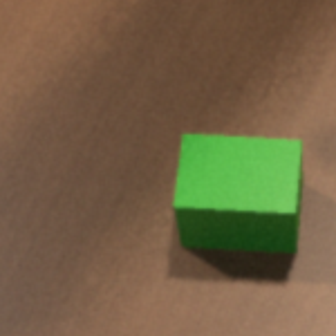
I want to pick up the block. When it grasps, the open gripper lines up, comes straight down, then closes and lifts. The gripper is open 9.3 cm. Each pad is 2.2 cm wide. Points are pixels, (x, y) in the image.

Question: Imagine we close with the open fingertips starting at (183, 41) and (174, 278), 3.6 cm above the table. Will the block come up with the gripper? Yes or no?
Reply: No
